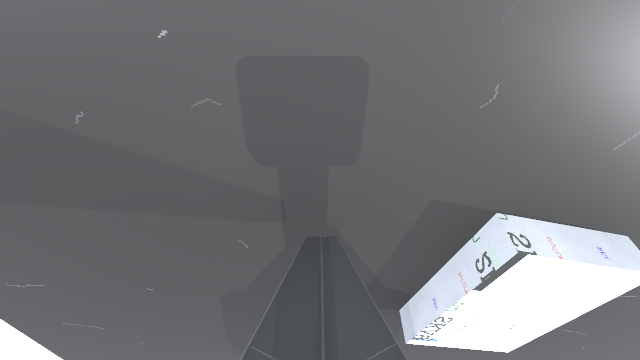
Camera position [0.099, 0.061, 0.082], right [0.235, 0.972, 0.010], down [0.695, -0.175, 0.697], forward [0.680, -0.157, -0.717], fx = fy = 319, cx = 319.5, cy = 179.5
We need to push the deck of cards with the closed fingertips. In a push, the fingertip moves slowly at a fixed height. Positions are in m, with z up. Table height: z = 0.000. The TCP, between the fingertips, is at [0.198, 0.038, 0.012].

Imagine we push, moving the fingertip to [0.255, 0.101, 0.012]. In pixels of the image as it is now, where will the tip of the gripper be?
[479, 292]

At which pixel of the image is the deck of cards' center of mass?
[503, 296]

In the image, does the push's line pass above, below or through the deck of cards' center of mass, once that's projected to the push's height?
Through it

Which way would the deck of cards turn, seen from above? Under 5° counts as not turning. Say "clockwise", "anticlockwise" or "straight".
straight
